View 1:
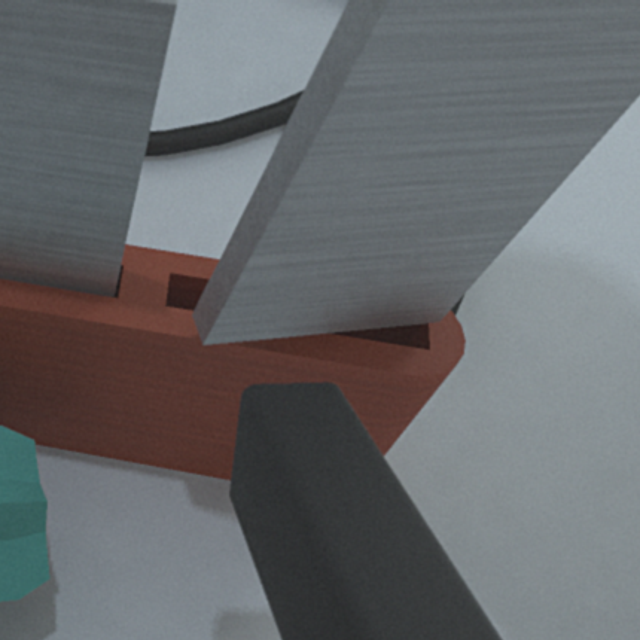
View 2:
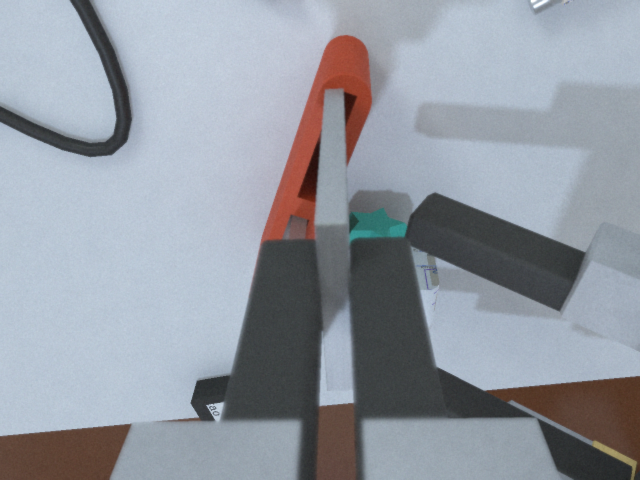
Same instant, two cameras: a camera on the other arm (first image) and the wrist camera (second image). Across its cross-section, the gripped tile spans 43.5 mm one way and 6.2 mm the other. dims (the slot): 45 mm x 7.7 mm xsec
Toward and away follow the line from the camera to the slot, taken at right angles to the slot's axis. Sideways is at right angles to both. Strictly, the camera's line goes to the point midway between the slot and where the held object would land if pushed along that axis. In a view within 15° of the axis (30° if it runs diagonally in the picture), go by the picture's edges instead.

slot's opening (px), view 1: (296, 310)
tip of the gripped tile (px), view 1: (317, 319)
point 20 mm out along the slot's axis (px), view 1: (334, 232)
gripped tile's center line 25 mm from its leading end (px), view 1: (387, 218)
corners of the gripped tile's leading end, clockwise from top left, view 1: (191, 315), (424, 294), (439, 322), (202, 345)
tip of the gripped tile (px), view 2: (337, 150)
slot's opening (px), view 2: (325, 149)
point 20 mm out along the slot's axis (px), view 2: (323, 176)
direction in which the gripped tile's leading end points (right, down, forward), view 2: [0.02, -0.50, 0.86]
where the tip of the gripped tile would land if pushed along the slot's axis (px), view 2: (337, 146)
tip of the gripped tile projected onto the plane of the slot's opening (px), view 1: (311, 329)

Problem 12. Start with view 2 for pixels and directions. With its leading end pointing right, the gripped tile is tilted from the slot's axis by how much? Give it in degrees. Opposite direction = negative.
-1

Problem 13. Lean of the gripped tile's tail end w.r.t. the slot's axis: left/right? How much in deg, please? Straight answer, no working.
right, 1°

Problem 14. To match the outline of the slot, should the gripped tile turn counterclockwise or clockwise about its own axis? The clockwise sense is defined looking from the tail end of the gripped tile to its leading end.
clockwise

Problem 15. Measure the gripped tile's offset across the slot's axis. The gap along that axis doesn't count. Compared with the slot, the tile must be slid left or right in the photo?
Left

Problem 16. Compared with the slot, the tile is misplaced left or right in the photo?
Right

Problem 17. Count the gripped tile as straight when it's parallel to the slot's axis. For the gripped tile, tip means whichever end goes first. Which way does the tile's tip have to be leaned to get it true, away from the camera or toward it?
Toward

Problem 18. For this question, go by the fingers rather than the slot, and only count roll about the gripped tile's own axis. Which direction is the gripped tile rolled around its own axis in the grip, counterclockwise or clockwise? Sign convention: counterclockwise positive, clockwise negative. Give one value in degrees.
+1

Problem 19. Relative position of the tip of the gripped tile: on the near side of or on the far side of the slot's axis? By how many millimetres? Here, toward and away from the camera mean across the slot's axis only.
near side, 2 mm

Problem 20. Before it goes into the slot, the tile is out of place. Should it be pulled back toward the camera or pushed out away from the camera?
Pushed out

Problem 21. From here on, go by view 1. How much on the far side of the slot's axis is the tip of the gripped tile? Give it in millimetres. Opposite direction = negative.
-3

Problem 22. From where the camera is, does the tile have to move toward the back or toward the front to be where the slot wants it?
back
